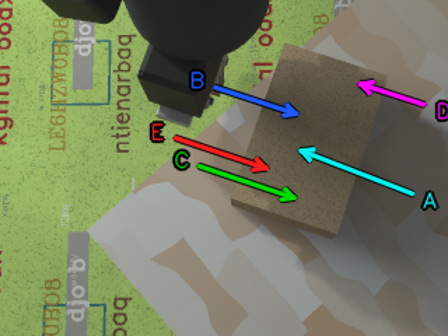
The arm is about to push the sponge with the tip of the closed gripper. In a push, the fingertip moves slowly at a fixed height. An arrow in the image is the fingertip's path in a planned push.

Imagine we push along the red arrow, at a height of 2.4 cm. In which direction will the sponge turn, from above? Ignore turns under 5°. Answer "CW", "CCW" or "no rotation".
CCW
